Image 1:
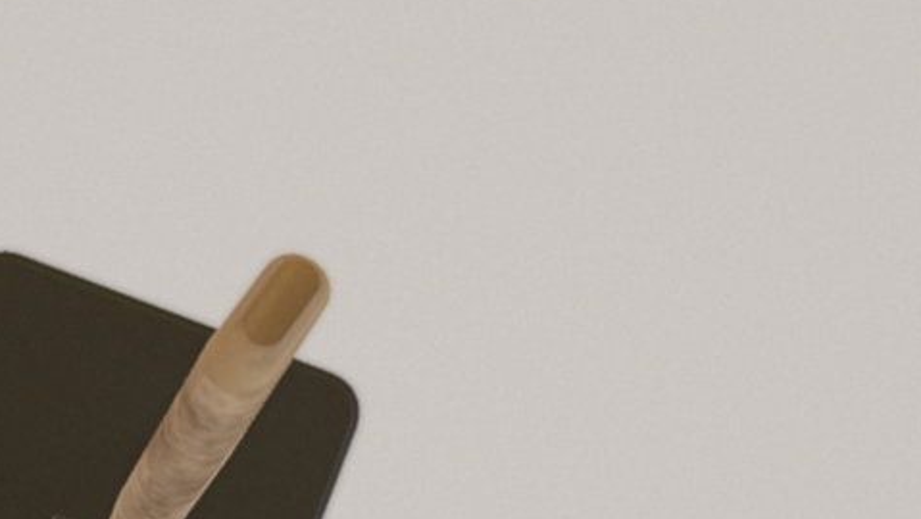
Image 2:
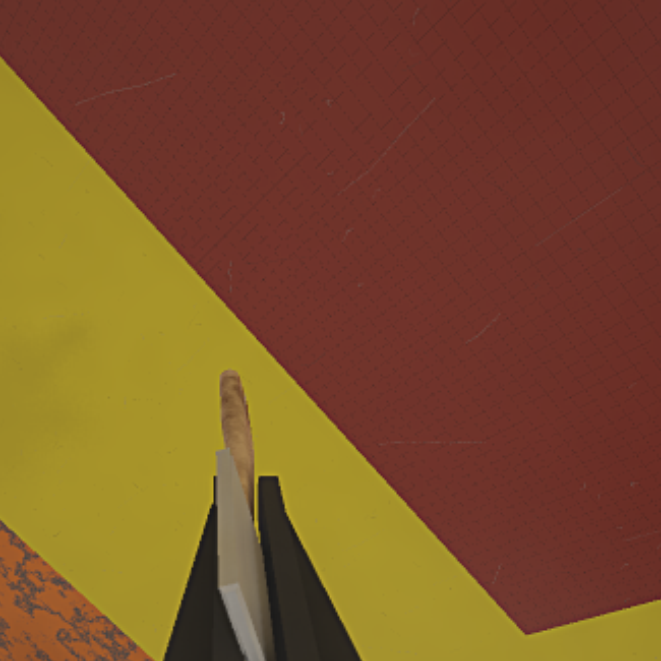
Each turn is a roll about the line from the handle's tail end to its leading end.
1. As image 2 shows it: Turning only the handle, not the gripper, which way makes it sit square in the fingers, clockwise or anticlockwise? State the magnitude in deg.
16.6° clockwise

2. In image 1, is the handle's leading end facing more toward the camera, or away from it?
Toward

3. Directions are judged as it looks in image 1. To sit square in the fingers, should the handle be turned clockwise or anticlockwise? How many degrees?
16.6° anticlockwise
